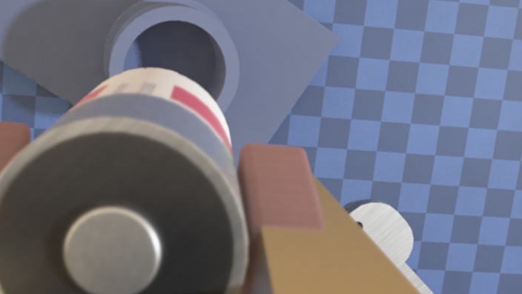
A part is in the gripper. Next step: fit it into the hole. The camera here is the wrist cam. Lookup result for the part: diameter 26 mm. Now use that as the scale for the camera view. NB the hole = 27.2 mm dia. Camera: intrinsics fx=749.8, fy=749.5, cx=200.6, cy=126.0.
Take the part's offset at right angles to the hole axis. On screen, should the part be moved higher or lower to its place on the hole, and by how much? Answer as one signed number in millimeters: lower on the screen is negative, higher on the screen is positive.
+1.7 mm

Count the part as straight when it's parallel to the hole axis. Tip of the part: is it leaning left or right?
Right.

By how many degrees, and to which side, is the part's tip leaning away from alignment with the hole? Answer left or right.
6 degrees, right

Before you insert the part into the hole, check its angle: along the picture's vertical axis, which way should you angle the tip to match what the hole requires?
Up

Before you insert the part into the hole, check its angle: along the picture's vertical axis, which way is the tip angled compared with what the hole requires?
Down

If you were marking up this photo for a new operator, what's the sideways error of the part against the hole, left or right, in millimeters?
Left, 9.5 mm
